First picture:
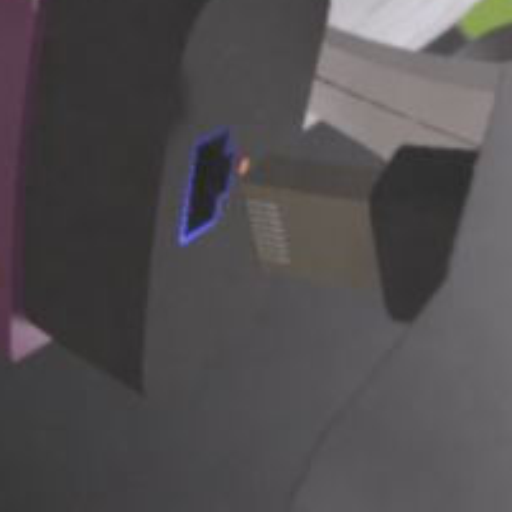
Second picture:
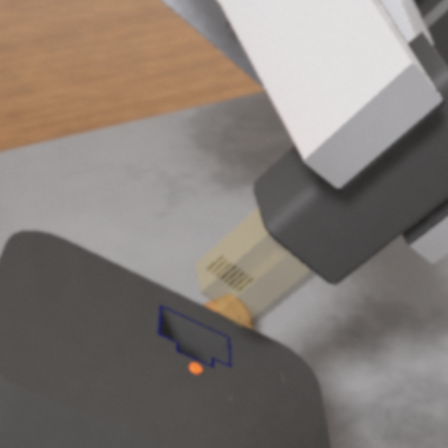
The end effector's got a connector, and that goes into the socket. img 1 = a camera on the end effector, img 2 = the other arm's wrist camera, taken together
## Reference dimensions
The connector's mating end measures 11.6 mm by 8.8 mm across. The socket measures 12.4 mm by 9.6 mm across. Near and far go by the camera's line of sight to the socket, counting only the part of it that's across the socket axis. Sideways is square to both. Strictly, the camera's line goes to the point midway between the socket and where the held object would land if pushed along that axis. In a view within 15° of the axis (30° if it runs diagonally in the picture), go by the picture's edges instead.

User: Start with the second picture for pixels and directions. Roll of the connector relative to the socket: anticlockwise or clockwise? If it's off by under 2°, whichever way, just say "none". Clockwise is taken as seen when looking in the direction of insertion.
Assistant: anticlockwise
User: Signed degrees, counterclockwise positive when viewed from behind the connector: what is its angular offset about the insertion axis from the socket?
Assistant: +12
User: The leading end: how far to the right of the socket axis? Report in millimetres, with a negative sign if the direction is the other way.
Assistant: +0.2
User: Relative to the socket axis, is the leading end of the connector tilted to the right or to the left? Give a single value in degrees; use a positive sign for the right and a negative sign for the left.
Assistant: -14
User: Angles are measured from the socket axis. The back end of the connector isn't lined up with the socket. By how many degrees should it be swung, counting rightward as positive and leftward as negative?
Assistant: -14°
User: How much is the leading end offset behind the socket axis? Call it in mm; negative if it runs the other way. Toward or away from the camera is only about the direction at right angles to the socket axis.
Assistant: +1.6
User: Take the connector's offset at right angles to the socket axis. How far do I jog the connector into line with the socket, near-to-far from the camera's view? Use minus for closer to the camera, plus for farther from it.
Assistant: -1.6 mm
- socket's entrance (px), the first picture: (205, 184)
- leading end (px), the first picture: (261, 212)
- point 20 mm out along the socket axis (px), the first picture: (366, 255)
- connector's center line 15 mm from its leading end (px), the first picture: (393, 232)
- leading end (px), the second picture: (223, 296)
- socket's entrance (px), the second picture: (195, 336)
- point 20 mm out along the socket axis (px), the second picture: (259, 239)
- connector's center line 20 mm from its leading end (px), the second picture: (318, 215)
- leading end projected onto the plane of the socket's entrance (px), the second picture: (199, 332)
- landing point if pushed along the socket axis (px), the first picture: (199, 182)
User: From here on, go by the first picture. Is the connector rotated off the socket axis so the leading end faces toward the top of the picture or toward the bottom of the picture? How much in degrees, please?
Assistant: 14° down
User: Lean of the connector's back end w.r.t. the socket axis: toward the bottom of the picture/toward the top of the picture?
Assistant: up
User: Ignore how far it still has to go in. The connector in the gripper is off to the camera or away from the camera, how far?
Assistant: To the camera, 1.6 mm.
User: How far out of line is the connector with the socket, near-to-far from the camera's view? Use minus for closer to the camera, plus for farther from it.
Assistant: -1.6 mm
